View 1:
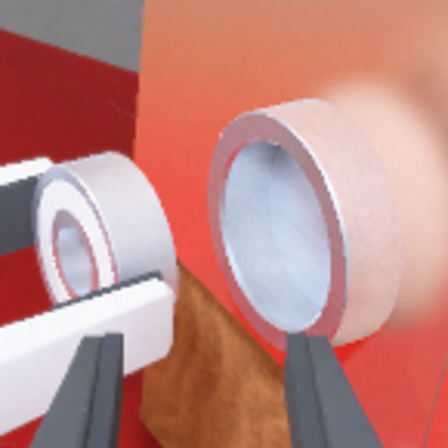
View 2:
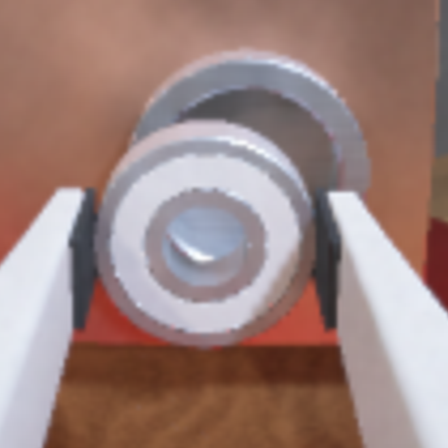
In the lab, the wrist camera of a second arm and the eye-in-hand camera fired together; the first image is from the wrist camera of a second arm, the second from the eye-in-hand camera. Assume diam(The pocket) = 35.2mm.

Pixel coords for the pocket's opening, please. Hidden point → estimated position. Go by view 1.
(272, 236)
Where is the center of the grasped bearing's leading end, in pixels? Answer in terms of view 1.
(129, 245)
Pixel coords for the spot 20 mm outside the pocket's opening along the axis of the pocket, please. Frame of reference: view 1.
(179, 261)
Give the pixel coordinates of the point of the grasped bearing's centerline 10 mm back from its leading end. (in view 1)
(80, 258)
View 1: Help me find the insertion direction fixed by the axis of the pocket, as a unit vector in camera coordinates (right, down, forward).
[0.87, -0.27, 0.42]
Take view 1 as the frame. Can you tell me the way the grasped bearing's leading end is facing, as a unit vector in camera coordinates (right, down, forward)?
[0.86, -0.28, 0.42]
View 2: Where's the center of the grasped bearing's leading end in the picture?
(204, 223)
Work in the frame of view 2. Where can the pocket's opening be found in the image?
(247, 180)
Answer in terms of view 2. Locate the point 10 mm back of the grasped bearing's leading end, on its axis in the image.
(205, 244)
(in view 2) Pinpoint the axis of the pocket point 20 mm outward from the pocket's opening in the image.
(252, 213)
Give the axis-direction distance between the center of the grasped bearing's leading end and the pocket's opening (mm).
26.1
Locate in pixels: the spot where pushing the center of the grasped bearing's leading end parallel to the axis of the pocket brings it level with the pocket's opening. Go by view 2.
(205, 180)
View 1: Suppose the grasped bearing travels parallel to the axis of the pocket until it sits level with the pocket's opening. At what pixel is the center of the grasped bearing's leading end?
(249, 214)
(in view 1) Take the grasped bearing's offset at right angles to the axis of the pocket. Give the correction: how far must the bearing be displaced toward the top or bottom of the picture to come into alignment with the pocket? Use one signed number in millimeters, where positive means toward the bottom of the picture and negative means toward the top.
+5.1 mm
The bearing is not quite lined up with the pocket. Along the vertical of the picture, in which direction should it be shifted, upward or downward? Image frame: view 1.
Downward
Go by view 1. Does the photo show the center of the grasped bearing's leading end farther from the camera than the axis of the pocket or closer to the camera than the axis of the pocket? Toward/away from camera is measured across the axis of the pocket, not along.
Farther
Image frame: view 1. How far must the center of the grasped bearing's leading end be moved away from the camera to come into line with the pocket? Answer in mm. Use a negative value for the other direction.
-6.1
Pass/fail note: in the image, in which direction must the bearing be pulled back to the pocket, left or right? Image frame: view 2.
Right
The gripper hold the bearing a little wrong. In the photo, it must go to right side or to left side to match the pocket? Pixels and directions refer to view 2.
Right side
